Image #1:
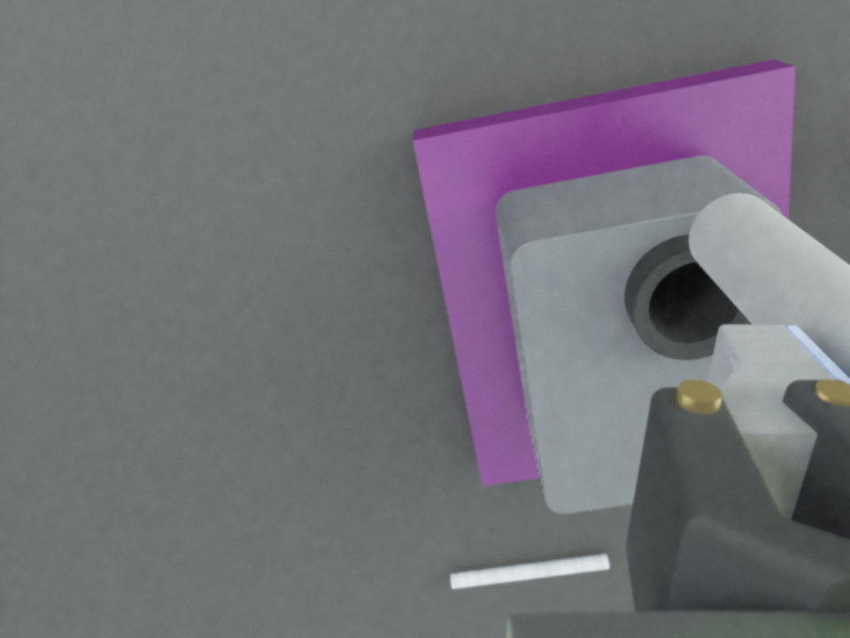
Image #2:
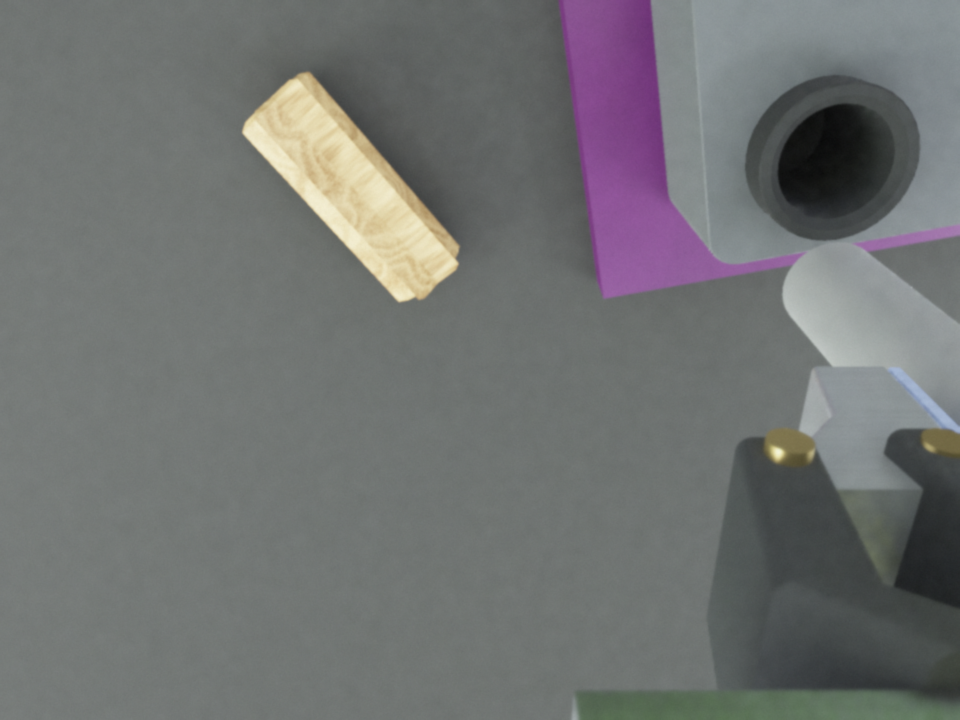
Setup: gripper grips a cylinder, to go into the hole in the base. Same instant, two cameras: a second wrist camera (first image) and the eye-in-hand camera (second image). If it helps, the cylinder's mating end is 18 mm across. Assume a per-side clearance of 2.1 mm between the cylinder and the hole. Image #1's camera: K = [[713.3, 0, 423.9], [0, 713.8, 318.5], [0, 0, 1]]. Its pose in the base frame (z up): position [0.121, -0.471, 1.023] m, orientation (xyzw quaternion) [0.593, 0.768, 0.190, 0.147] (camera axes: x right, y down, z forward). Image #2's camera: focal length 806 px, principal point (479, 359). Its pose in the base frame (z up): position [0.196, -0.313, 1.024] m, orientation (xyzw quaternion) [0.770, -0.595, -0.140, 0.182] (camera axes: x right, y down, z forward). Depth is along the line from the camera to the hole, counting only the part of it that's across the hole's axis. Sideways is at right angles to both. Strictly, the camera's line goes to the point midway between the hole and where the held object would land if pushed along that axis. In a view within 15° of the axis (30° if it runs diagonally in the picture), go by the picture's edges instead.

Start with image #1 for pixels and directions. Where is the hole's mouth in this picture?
(697, 306)
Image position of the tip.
(731, 233)
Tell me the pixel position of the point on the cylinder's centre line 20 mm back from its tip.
(772, 271)
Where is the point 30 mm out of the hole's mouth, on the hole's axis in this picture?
(747, 373)
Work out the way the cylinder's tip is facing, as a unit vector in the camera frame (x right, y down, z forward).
[-0.01, -0.47, 0.88]
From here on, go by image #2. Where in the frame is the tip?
(829, 286)
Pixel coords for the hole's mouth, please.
(839, 165)
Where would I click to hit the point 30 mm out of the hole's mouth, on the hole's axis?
(915, 209)
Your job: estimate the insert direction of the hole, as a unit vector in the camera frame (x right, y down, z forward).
[0.00, -0.45, 0.89]
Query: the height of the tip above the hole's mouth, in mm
7.9
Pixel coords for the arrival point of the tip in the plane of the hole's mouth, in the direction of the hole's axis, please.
(814, 272)
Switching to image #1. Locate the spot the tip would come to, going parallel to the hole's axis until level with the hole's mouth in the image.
(717, 221)
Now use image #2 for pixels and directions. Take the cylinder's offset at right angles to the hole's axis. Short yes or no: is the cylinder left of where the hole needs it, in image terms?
Yes
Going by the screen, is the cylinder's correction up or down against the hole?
The correction is up on the screen.
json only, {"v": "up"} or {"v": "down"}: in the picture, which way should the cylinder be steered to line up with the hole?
{"v": "up"}
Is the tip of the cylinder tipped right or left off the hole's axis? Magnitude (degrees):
1 degree right
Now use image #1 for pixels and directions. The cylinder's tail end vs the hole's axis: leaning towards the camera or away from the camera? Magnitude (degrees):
0 degrees
